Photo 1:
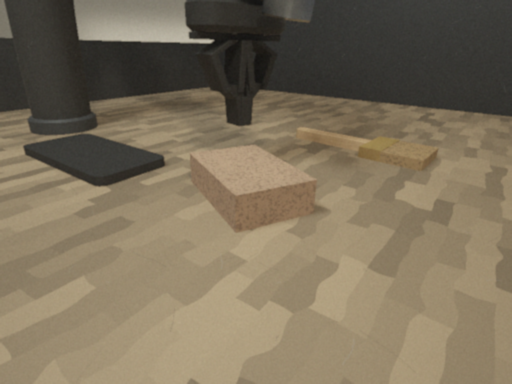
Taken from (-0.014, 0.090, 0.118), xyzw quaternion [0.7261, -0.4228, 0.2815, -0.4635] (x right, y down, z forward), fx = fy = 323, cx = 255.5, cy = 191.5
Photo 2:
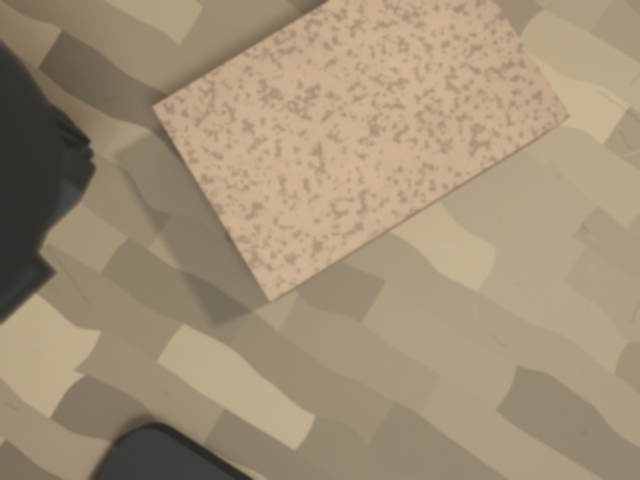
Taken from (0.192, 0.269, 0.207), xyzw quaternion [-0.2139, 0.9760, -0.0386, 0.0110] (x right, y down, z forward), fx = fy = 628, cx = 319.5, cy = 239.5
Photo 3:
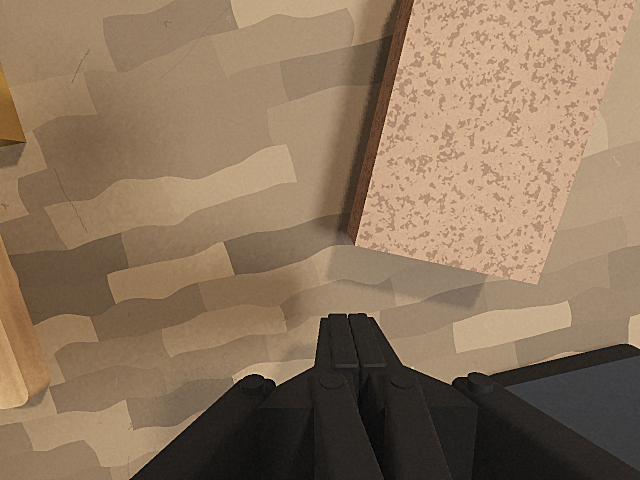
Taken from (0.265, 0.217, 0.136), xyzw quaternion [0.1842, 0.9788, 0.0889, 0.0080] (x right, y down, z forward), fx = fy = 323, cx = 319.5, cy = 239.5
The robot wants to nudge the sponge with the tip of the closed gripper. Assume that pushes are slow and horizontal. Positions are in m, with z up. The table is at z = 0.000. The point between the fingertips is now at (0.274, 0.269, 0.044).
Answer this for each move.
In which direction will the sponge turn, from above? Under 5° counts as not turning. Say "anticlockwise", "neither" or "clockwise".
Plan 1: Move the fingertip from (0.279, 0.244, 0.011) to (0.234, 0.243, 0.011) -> anticlockwise
